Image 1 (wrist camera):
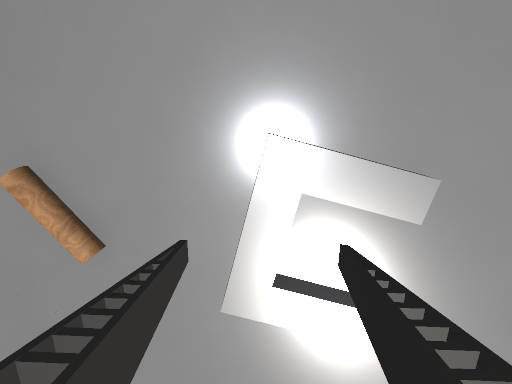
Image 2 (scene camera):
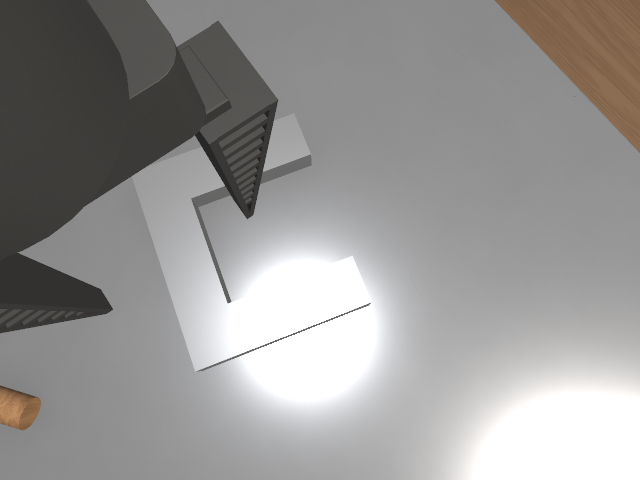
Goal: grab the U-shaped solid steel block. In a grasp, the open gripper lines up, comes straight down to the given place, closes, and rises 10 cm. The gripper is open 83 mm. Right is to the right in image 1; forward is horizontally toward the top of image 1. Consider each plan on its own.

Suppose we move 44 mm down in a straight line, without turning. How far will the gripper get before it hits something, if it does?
About 39 mm

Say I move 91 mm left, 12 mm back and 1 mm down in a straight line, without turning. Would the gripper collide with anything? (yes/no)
no
